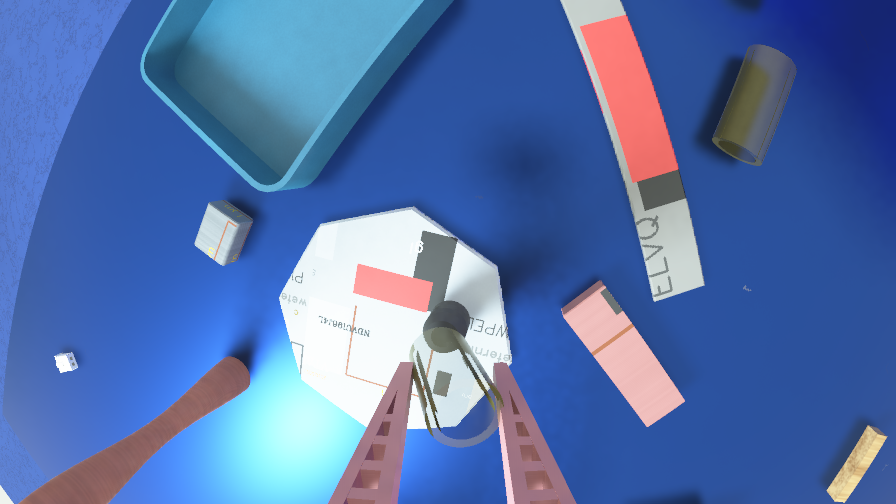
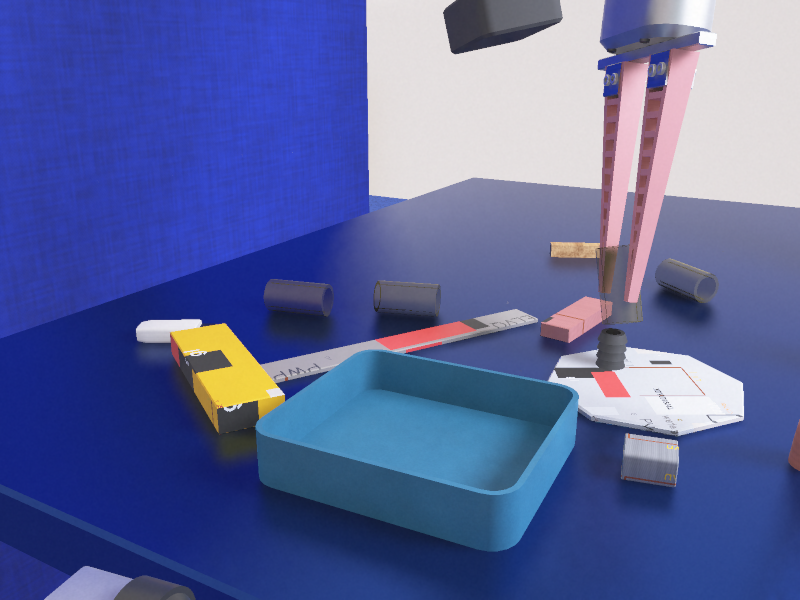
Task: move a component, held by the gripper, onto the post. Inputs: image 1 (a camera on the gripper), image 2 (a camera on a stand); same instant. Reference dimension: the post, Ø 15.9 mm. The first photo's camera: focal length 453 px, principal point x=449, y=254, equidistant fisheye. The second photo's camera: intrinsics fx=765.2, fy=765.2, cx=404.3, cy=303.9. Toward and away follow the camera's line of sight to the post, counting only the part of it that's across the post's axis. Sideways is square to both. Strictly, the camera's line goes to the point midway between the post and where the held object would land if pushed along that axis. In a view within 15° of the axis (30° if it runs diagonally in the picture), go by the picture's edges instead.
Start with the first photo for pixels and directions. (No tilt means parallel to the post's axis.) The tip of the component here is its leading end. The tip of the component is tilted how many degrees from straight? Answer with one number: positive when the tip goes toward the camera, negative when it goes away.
-9°
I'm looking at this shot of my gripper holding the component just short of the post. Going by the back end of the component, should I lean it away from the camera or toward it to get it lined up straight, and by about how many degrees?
Away from the camera, 9°
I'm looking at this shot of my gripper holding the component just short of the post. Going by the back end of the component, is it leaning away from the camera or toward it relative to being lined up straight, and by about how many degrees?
Toward the camera, 9°
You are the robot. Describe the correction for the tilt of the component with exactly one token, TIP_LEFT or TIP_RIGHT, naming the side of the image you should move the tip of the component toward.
TIP_RIGHT
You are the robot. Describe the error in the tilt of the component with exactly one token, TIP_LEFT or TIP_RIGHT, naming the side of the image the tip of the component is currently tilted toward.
TIP_LEFT
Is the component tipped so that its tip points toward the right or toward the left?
Its tip points toward the left.
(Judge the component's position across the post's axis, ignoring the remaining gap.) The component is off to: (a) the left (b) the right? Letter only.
b
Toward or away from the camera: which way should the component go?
Toward the camera
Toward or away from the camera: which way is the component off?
Away from the camera
